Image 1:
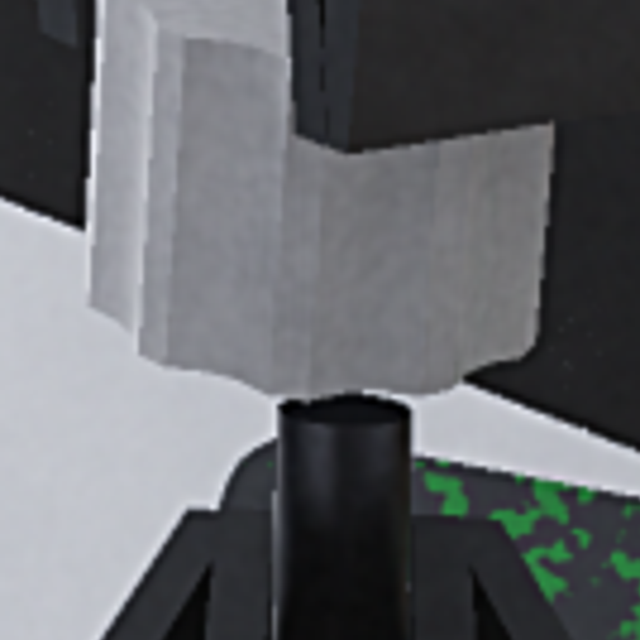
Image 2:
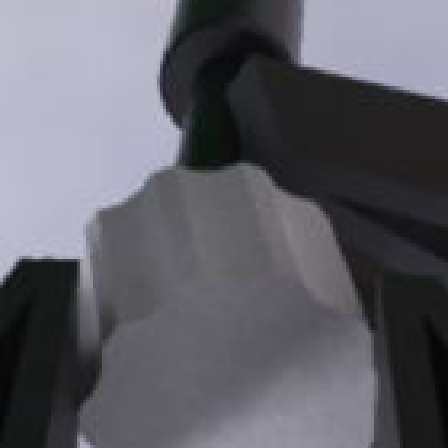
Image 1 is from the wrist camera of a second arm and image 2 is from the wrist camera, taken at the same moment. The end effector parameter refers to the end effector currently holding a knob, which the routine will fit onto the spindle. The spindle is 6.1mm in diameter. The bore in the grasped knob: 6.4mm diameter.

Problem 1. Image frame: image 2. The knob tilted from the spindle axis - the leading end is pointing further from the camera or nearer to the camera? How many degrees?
3 degrees nearer
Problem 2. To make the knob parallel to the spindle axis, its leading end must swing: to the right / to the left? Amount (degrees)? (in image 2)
13 degrees right
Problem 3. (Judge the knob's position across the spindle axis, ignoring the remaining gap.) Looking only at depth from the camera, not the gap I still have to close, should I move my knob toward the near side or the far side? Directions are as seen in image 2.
Toward the near side.
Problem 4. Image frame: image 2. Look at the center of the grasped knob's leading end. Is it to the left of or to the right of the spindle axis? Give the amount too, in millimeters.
0.8 mm right
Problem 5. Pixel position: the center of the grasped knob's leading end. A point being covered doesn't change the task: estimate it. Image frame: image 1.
(313, 293)
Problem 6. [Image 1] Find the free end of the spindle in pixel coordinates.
(345, 408)
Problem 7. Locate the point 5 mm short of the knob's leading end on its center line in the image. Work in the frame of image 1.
(320, 188)
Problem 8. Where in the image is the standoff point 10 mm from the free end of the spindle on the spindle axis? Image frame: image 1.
(349, 186)
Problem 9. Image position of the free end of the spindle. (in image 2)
(203, 228)
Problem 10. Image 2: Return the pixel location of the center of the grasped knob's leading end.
(204, 290)
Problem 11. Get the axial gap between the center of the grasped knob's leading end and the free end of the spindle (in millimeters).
5.5
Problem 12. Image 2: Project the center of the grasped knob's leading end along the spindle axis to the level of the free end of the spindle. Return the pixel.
(210, 255)
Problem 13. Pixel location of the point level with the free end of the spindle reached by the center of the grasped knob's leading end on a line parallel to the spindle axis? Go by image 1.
(310, 416)
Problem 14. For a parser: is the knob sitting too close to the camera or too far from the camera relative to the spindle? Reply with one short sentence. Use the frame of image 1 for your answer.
It is too close to the camera.
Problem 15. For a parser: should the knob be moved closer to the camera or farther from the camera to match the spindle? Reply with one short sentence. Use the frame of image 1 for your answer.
It should be moved farther from the camera.
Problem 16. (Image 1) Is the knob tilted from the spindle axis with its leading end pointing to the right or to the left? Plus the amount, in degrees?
3 degrees left
